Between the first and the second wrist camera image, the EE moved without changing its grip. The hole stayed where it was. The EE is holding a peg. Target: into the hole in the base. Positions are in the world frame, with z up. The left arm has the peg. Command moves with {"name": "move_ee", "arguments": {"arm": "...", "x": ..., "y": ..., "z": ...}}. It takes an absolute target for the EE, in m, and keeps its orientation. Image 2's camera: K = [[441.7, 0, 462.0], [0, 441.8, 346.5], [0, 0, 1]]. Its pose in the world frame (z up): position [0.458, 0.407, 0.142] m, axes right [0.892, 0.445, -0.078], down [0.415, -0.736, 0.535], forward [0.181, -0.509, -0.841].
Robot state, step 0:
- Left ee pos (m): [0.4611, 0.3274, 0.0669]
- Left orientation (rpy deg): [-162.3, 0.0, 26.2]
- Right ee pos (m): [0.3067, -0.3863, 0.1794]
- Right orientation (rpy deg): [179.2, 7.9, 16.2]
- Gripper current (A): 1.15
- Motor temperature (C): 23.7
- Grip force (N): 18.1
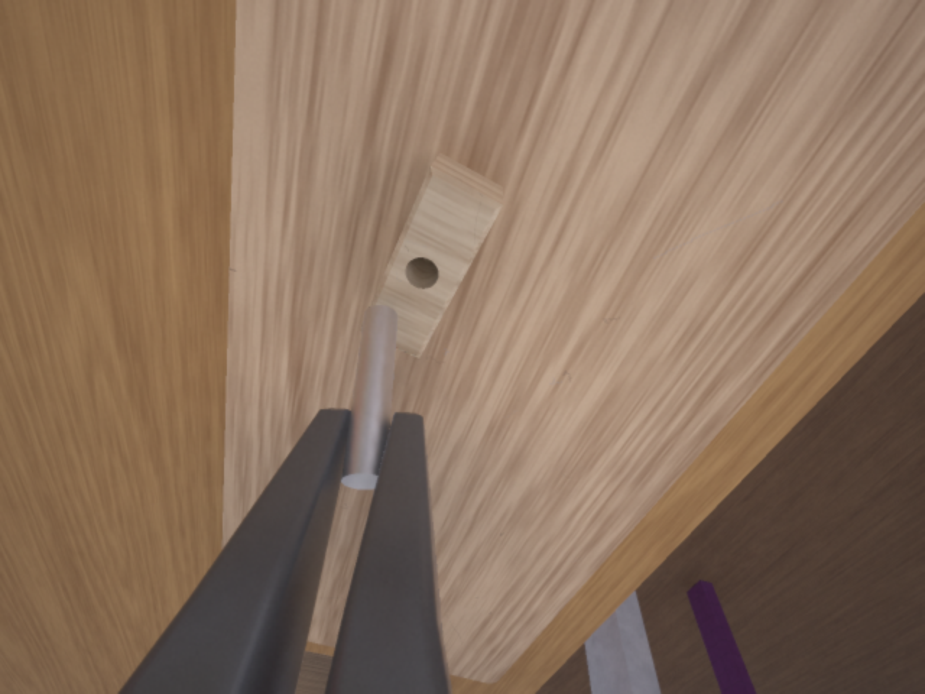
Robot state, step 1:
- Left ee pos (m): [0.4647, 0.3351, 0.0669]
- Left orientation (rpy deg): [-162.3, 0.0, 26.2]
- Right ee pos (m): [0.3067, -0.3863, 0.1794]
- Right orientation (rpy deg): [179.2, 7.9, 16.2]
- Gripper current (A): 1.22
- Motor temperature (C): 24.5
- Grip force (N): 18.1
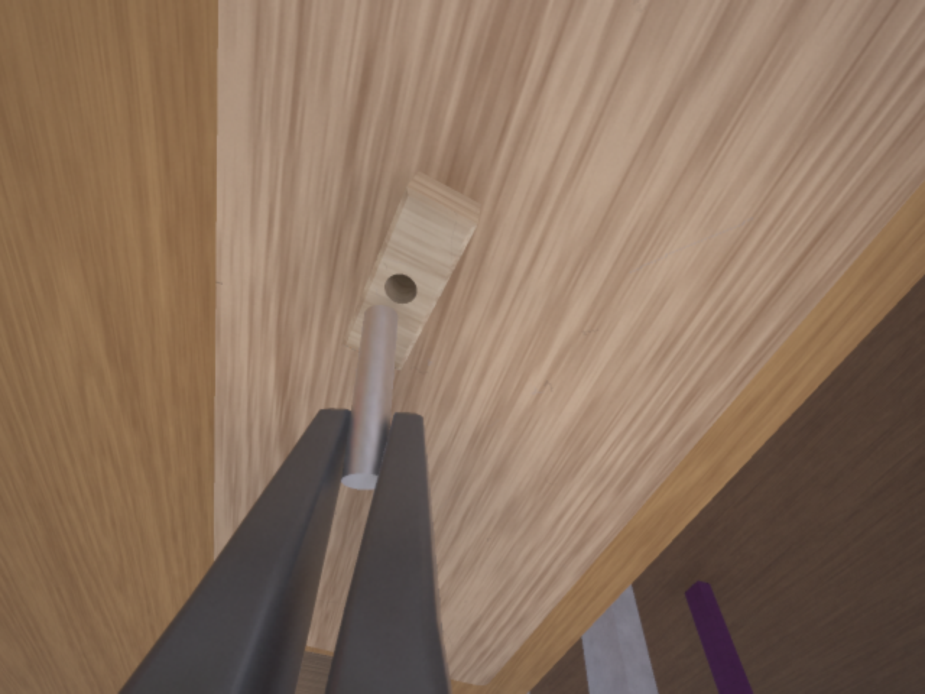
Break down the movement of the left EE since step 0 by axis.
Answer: [0.0036, 0.0077, 0.0000]

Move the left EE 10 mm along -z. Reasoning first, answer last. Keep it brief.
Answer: Now at [0.4647, 0.3351, 0.0669]
Move by [0.0000, 0.0000, -0.0100]
x: 0.4647 + 0.0000 = 0.4647
y: 0.3351 + 0.0000 = 0.3351
z: 0.0669 - 0.0100 = 0.0569
Final answer: {"name": "move_ee", "arguments": {"arm": "left", "x": 0.4647, "y": 0.3351, "z": 0.0569}}

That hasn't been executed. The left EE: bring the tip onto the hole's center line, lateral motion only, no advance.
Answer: {"name": "move_ee", "arguments": {"arm": "left", "x": 0.4664, "y": 0.3366, "z": 0.0669}}
